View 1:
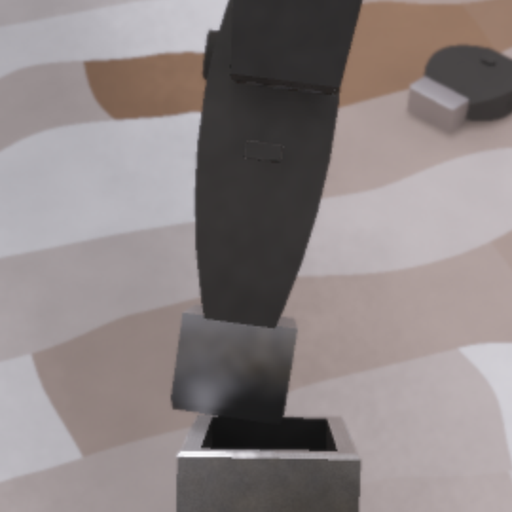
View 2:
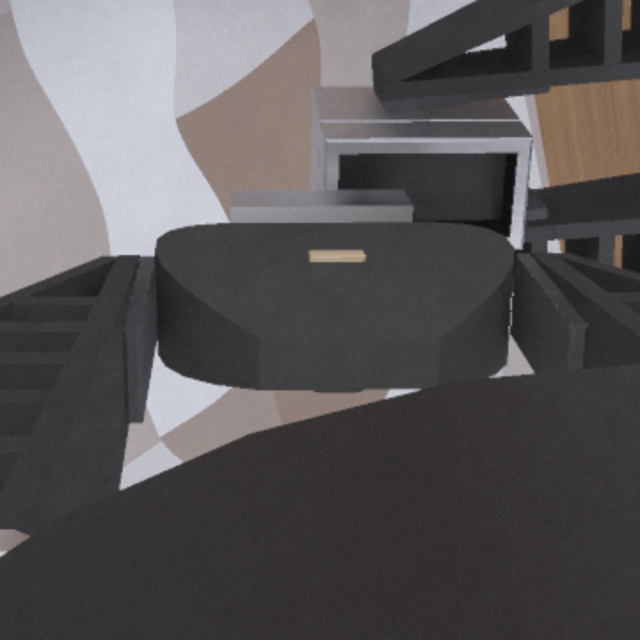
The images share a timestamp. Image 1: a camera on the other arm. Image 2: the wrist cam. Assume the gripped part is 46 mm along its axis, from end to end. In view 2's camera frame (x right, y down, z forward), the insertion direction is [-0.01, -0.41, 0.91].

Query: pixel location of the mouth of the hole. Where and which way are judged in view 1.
(269, 432)
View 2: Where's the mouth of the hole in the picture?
(426, 196)
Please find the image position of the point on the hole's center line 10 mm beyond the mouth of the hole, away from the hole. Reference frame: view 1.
(271, 321)
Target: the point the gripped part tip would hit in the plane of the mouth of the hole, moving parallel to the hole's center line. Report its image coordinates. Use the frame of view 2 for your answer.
(315, 227)
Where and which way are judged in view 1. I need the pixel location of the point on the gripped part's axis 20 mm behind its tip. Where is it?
(259, 204)
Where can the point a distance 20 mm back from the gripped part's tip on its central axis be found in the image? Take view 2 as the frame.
(327, 277)
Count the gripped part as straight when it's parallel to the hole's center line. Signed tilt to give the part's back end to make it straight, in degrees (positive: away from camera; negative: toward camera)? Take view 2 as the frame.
+7°
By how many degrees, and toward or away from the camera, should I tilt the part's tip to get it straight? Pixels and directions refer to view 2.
7 degrees, toward the camera.
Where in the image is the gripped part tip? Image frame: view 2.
(316, 230)
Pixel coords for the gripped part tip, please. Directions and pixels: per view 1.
(229, 404)
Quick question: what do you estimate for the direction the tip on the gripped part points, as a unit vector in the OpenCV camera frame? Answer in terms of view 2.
[-0.01, -0.29, 0.96]
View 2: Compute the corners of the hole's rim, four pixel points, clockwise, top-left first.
(339, 153), (518, 152), (510, 237), (336, 239)
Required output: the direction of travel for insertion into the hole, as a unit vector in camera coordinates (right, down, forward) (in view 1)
[-0.01, 0.98, 0.20]
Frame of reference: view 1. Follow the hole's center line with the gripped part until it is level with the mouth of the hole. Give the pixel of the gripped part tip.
(229, 413)
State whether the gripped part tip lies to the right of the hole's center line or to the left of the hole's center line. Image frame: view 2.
Left
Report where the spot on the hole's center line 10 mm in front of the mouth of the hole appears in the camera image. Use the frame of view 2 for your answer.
(438, 227)
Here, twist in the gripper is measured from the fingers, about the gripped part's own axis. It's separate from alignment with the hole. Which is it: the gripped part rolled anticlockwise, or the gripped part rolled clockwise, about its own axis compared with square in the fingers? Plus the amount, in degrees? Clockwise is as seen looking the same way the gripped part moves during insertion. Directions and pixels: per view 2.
0°
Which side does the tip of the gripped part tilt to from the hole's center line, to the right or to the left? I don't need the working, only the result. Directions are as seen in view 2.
Left
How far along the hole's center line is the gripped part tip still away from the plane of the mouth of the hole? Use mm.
0.8 mm
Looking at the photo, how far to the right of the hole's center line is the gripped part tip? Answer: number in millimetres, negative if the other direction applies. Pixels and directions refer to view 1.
-3.9
